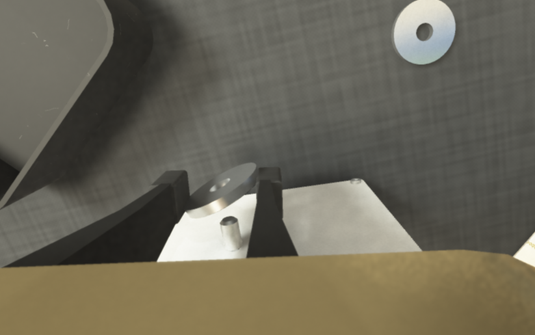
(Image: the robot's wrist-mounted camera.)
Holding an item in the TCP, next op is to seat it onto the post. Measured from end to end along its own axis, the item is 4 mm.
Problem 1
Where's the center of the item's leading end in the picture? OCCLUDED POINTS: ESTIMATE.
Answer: [225, 193]

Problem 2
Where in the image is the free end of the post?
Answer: [228, 218]

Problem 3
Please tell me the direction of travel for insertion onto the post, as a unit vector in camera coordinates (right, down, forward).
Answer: [0.14, 0.95, 0.28]

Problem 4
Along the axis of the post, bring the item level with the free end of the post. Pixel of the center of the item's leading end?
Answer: [230, 218]

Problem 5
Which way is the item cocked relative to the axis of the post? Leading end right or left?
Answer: right

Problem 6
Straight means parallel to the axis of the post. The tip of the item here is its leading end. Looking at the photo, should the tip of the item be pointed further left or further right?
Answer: It should be pointed further left.
